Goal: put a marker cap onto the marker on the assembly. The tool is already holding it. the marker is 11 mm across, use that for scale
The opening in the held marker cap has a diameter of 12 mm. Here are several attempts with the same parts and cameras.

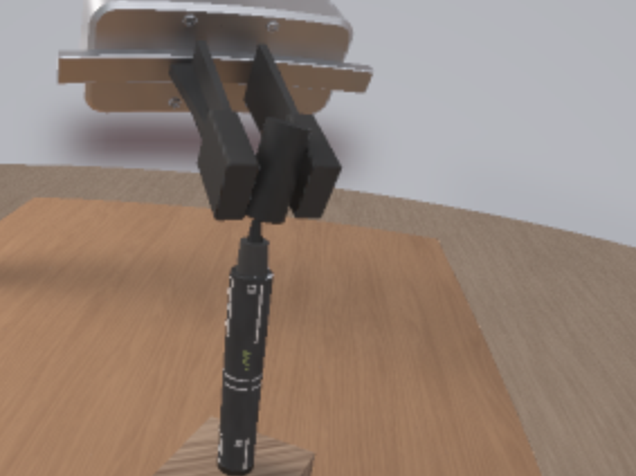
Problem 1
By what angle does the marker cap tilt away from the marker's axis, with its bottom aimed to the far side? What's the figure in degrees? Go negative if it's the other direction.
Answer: -3
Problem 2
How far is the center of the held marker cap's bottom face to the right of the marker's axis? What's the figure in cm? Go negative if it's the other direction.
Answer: 0.19
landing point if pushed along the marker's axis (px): (262, 220)

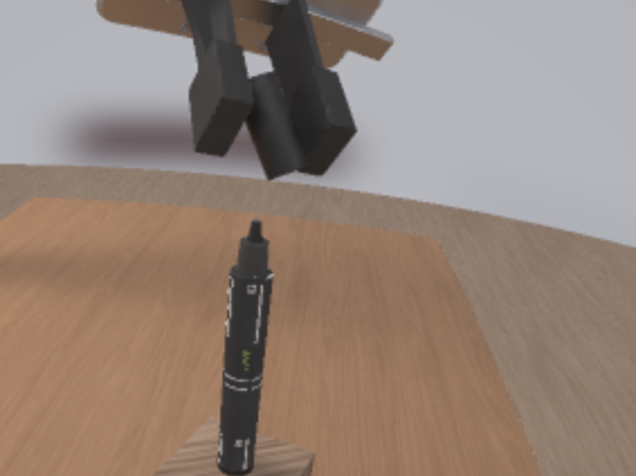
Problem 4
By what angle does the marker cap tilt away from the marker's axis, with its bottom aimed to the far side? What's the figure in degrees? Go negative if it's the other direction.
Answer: -11
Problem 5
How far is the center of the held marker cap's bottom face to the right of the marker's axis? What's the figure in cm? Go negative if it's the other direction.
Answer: 0.90
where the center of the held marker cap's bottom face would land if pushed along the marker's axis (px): (283, 225)

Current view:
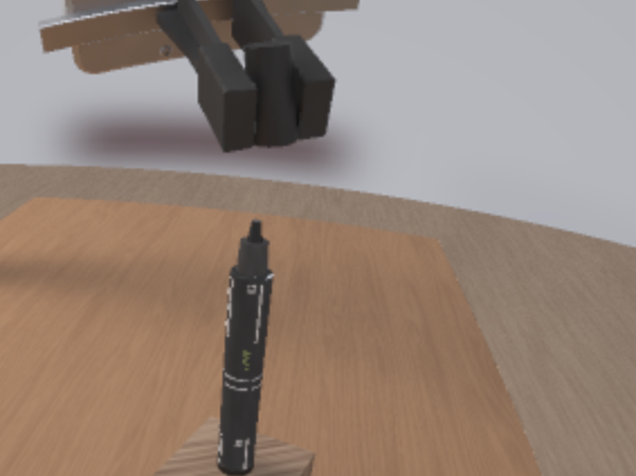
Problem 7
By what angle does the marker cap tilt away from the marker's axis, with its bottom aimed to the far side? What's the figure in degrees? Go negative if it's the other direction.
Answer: 6
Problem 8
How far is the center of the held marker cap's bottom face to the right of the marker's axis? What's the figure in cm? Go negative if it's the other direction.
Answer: 0.33
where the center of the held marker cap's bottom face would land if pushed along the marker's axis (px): (266, 217)

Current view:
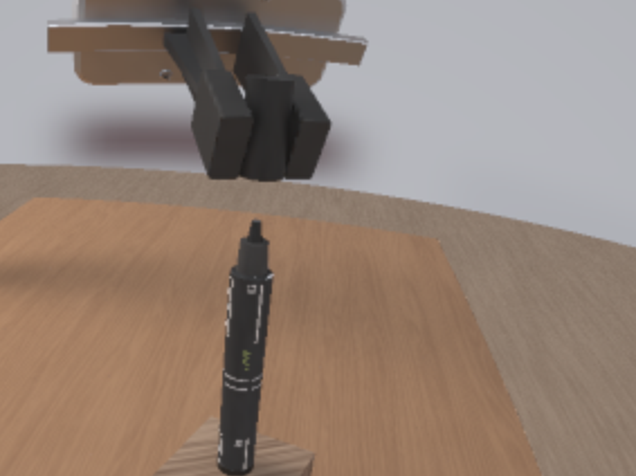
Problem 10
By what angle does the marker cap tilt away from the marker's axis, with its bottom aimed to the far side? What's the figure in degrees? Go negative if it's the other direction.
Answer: 0
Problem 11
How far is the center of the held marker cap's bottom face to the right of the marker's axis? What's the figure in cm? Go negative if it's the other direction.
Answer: 0.00
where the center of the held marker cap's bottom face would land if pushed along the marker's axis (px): (256, 220)

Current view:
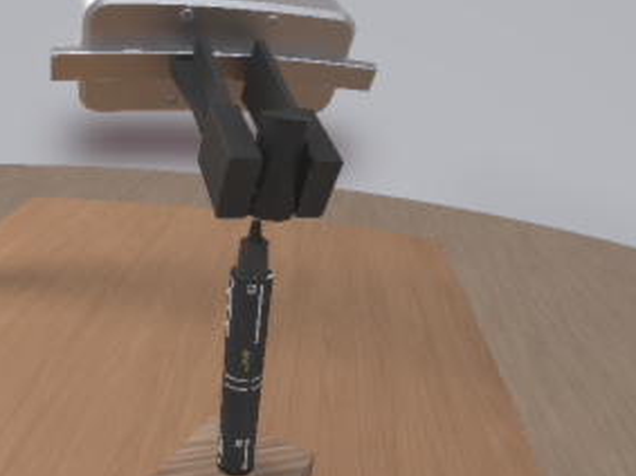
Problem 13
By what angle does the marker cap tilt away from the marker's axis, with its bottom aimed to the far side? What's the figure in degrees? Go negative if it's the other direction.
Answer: 1
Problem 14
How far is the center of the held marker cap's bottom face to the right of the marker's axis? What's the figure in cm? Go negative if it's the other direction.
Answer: 0.35
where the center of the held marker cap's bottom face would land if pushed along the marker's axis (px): (266, 228)

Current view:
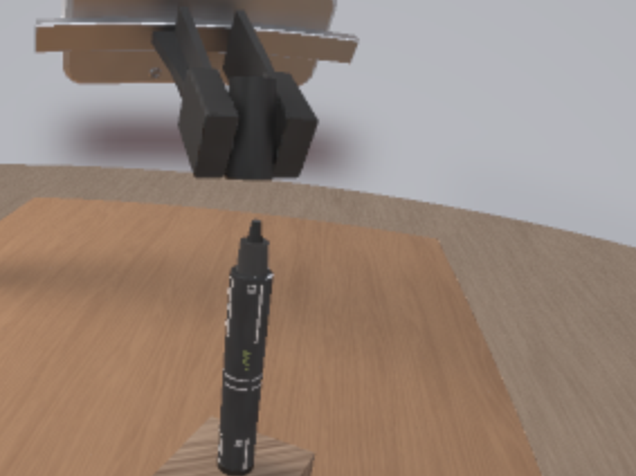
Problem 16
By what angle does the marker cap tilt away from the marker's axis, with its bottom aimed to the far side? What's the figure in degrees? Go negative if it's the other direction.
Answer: -12
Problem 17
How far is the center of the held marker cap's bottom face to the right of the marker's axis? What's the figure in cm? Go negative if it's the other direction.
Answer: -0.37
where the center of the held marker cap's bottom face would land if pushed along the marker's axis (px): (244, 223)

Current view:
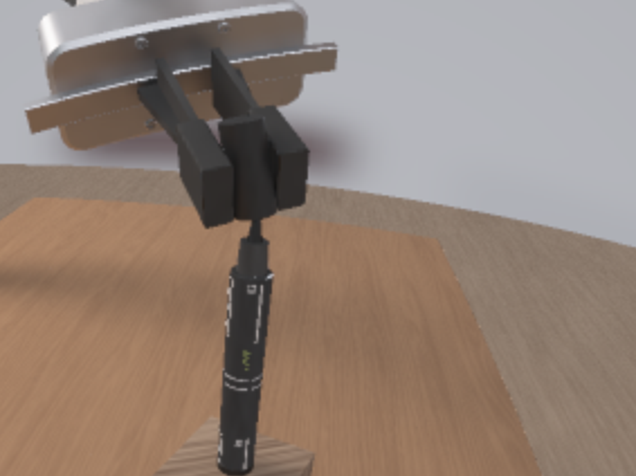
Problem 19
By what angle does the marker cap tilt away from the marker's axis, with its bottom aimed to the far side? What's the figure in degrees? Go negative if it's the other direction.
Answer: 2
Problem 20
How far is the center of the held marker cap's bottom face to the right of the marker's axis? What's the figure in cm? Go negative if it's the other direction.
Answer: -0.07
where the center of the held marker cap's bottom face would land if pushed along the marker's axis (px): (254, 219)

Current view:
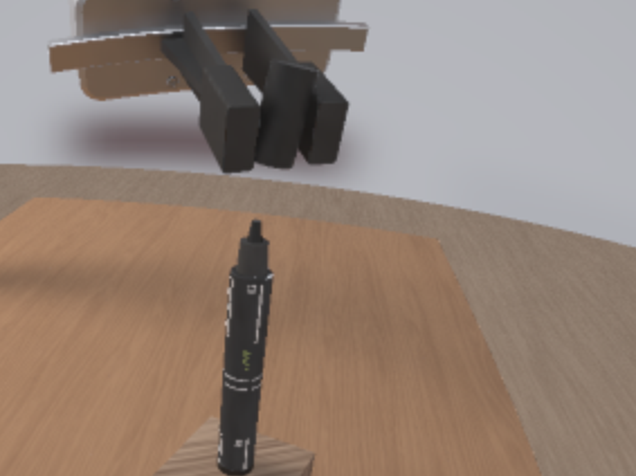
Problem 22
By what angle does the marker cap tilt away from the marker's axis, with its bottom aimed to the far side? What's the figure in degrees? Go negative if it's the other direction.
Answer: 1
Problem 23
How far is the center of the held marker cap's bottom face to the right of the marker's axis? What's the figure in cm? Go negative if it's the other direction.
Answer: 0.25
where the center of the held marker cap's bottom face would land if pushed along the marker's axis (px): (264, 221)
